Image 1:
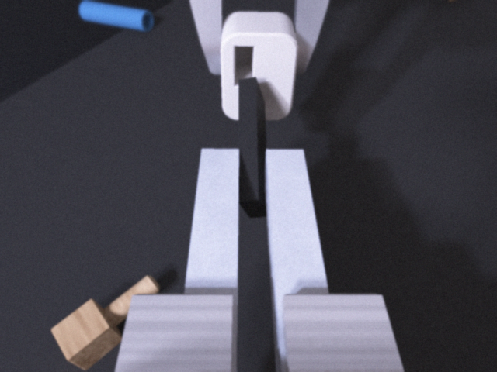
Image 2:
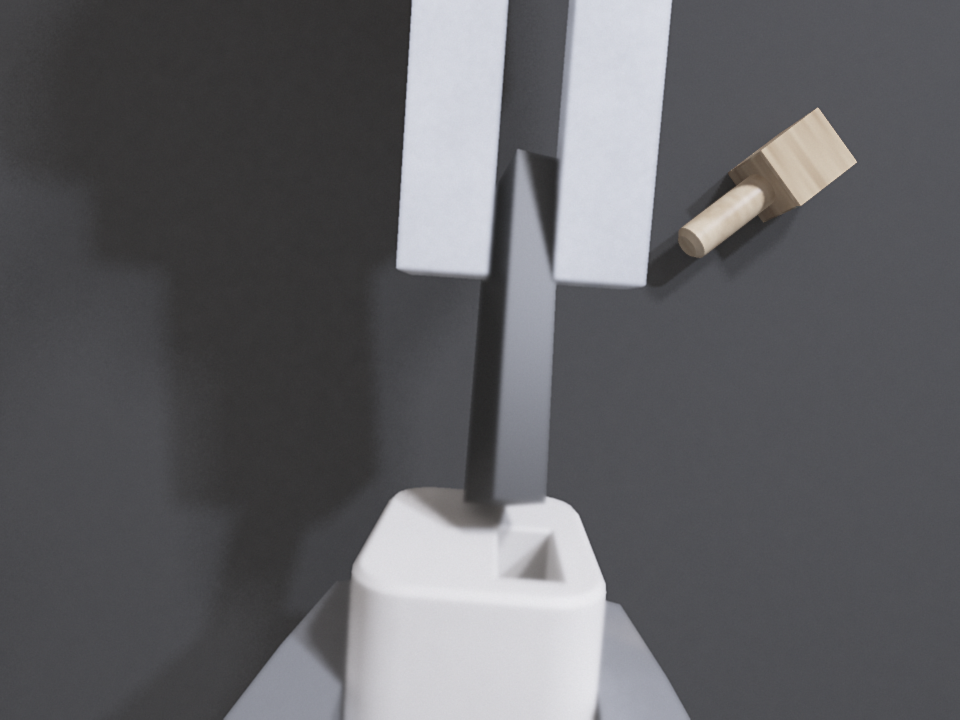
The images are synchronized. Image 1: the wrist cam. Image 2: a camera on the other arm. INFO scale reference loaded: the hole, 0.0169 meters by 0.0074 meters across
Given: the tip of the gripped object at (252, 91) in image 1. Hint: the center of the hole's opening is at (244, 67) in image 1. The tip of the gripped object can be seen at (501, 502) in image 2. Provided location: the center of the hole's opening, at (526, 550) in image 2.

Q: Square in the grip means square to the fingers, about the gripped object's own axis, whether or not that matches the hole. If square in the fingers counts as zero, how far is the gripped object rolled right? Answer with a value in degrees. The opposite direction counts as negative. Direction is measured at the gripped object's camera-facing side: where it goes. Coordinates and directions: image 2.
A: 15
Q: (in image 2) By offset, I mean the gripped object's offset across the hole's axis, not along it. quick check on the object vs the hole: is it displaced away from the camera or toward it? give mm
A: away from the camera, 8.6 mm
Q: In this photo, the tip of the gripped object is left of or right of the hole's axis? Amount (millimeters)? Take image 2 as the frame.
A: left, 3.9 mm
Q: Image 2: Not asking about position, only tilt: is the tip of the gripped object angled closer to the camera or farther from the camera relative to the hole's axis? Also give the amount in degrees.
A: closer, 20°
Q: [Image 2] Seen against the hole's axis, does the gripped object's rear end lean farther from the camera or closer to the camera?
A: farther
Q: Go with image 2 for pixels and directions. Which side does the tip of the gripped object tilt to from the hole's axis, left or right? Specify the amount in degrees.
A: right, 1°
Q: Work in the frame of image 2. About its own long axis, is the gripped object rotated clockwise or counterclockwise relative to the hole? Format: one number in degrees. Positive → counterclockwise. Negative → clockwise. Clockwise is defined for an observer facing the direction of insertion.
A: 16
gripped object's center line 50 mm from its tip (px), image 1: (253, 206)
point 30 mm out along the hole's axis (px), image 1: (244, 110)
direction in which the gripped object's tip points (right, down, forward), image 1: [0.00, -0.90, 0.43]
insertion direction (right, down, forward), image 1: [-0.01, -0.70, 0.71]
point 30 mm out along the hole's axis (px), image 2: (545, 315)
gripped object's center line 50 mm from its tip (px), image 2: (521, 188)
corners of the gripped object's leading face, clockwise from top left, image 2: (463, 502), (493, 498), (545, 503), (506, 506)
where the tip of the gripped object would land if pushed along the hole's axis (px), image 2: (499, 525)
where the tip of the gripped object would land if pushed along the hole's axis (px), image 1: (252, 87)
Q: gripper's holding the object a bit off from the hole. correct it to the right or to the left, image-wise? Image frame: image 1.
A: to the left
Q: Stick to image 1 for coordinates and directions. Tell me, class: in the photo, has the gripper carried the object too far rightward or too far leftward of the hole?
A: It has carried it too far rightward.
